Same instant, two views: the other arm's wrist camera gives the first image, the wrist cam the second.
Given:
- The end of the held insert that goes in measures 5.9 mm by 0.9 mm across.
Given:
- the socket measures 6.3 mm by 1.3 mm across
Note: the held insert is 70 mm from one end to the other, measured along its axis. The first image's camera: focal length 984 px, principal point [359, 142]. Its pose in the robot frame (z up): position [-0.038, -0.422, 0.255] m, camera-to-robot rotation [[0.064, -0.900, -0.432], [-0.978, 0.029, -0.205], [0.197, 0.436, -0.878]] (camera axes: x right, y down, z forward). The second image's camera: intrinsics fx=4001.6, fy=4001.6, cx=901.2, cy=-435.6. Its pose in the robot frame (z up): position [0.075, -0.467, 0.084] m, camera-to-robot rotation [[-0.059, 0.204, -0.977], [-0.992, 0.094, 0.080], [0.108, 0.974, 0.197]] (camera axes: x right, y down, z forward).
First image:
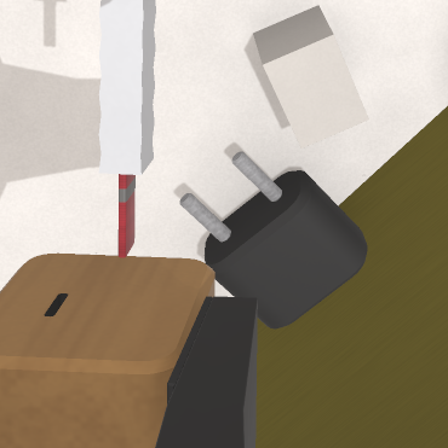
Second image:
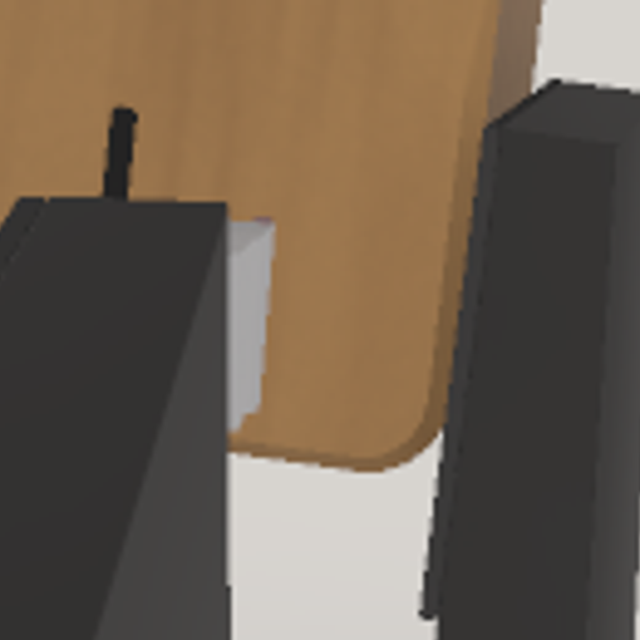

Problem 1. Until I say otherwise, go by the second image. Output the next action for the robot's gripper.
Swing the held insert's tail end 5° down in the image, pivoting on its tip. Twist it 3° clockwise, as seen from its tail end. Shift the held insert 9.3 mm left and 3.2 mm up in the image. Then push it straight in.
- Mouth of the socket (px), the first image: [56, 304]
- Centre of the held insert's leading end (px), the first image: [126, 249]
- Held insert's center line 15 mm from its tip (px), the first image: [127, 128]
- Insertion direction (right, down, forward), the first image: [-0.03, 0.95, 0.30]
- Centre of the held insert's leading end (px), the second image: [260, 277]
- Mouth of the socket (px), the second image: [117, 169]
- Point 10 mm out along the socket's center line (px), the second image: [61, 213]
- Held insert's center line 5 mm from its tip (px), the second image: [239, 293]
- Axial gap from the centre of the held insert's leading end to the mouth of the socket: 8.7 mm
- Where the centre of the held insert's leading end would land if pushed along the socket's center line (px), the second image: [301, 235]
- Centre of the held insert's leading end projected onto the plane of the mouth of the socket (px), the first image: [129, 315]
